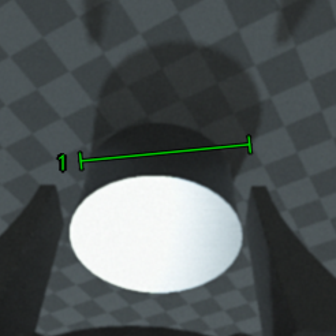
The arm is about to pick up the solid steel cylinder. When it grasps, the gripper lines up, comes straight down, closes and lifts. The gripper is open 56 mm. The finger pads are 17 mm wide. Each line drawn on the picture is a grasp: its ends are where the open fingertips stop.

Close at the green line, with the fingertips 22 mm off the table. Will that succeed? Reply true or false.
false
